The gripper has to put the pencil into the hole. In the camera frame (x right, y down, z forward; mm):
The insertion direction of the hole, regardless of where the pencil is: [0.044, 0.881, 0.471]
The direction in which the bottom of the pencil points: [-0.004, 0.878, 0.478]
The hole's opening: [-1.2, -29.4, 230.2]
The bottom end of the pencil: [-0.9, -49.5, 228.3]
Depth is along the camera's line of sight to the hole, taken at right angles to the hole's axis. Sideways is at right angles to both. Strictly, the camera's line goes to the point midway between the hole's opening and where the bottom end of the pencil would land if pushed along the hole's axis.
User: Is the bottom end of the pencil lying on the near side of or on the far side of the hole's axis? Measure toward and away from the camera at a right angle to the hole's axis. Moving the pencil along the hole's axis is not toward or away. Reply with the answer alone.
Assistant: Far side
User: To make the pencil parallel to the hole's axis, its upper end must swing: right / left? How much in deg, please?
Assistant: 3 degrees left
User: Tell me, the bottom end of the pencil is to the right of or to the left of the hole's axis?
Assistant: Right
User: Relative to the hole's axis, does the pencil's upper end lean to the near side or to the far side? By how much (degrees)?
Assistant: 1 degree to the near side
